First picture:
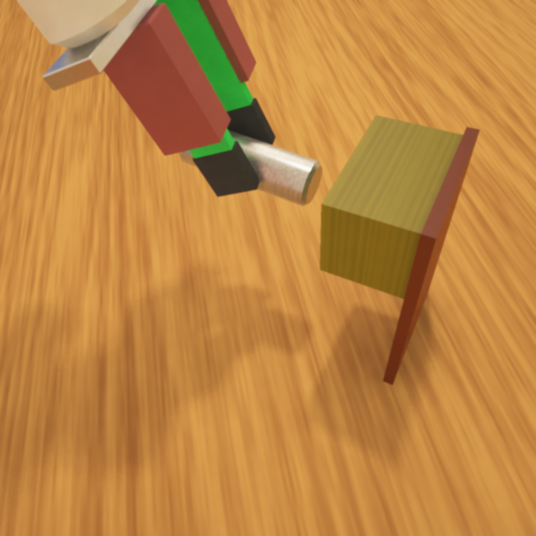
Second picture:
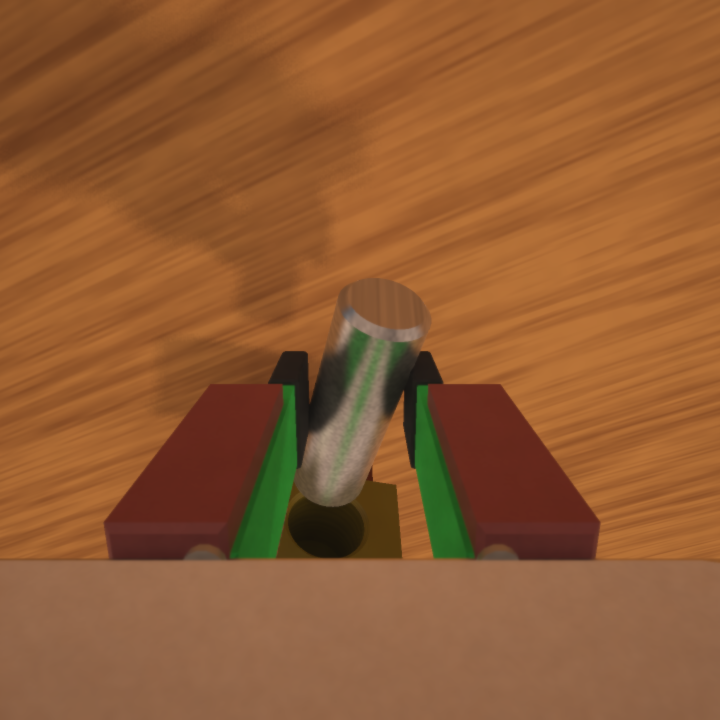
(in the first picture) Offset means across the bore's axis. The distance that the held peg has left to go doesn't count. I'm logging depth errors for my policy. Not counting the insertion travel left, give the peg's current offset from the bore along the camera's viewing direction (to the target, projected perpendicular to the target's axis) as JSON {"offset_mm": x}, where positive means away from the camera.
{"offset_mm": -0.7}
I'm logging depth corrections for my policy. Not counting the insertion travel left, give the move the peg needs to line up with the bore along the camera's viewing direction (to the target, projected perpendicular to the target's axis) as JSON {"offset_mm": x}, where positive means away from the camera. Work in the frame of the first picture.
{"offset_mm": 0.7}
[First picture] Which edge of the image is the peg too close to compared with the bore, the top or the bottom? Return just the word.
bottom
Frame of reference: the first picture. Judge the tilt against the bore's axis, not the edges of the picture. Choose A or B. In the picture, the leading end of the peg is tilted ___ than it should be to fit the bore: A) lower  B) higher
A
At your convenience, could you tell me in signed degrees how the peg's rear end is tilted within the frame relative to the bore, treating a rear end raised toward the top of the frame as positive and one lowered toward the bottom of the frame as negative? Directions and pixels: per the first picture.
+3°
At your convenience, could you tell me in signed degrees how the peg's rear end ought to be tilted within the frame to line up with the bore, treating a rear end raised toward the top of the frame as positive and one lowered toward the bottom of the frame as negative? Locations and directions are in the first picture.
-3°
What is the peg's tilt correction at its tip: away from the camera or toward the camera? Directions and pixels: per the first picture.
The tip needs 4° toward the camera.
